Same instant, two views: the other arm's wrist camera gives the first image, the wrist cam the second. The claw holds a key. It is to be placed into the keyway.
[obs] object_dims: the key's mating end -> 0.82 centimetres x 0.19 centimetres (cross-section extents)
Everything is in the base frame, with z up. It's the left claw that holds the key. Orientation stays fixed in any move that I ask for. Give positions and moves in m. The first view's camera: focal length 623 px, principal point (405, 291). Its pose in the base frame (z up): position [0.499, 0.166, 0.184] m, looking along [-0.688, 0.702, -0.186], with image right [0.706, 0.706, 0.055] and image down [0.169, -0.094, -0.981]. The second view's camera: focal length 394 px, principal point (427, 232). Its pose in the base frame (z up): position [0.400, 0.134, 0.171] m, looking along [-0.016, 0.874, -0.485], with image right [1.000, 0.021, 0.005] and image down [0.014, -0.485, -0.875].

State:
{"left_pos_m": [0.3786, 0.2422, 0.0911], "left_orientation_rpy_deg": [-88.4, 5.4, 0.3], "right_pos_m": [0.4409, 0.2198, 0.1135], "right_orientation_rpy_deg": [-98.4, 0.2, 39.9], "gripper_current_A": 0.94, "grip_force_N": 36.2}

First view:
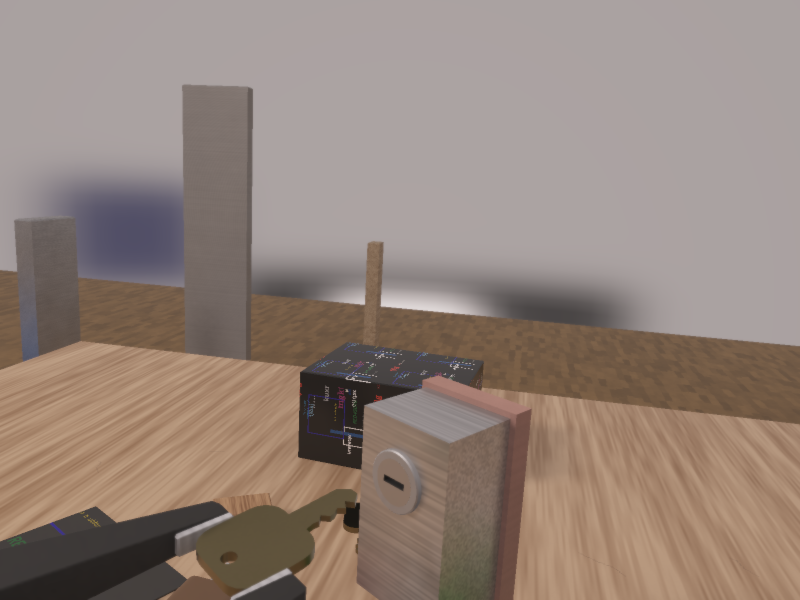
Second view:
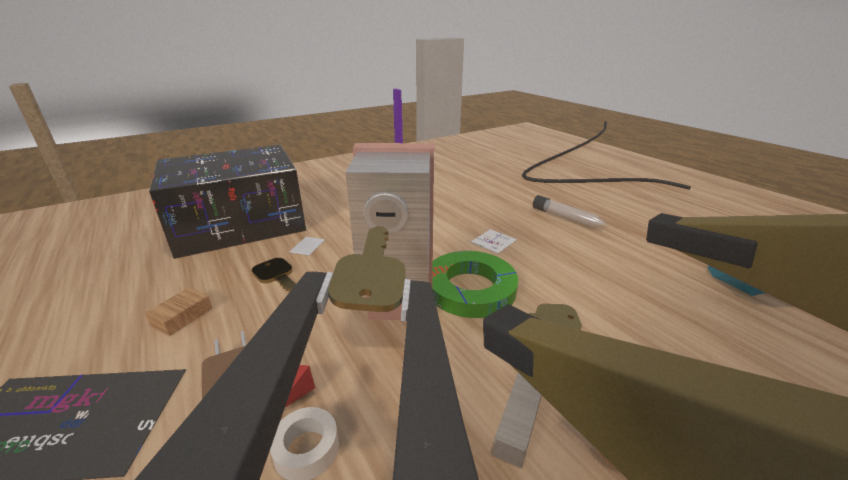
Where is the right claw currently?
[0.4409, 0.2198, 0.1135]
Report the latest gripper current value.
0.94 A
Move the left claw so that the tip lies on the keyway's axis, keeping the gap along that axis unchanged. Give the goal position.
[0.3791, 0.2422, 0.0898]
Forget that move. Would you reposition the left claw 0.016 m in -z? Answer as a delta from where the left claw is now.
[0.0000, 0.0000, -0.0160]
